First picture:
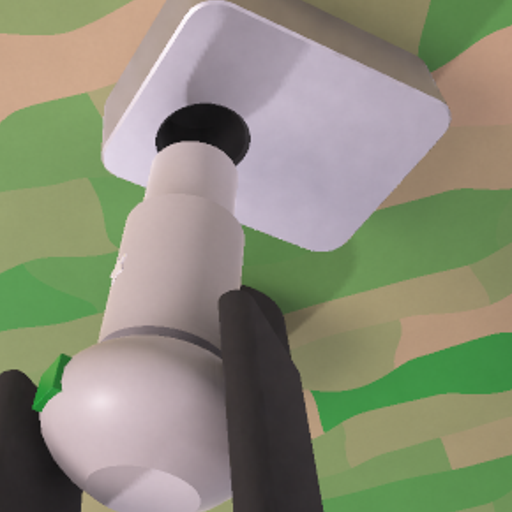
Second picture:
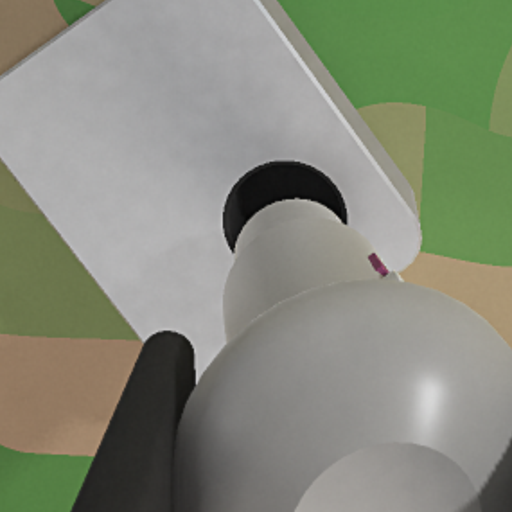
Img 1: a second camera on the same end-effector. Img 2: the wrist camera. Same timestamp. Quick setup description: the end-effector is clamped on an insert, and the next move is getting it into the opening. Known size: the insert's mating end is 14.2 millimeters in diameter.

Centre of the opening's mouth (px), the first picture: [203, 141]
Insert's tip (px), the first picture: [194, 171]
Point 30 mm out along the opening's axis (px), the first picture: [216, 274]
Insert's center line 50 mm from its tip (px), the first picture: [145, 479]
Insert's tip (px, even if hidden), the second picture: [292, 254]
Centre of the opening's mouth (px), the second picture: [285, 221]
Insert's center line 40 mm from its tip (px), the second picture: [353, 439]
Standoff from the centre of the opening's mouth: 8.2 mm
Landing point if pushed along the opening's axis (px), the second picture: [296, 229]
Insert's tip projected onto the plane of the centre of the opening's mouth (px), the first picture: [192, 139]

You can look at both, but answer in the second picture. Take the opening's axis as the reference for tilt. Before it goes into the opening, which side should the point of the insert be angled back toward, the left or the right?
It should be angled back toward the right.

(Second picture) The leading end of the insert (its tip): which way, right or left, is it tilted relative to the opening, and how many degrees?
Left, 11°

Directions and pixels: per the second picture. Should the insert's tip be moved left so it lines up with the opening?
Yes

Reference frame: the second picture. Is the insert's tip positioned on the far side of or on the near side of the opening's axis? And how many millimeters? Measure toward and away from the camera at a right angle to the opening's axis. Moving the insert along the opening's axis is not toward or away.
Far side, 0.8 mm

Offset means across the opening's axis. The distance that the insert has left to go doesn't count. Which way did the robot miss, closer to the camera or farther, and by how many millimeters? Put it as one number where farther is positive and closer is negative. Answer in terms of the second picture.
+0.8 mm

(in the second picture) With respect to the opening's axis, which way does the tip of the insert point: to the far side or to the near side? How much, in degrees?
Far side, 3°
